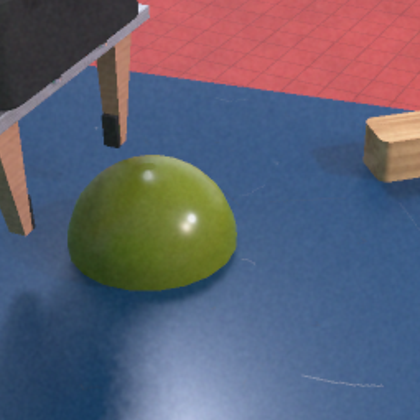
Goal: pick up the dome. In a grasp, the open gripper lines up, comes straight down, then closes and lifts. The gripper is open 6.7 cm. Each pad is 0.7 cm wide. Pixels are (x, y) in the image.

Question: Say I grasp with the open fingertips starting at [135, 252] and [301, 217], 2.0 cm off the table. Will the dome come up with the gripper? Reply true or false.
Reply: false
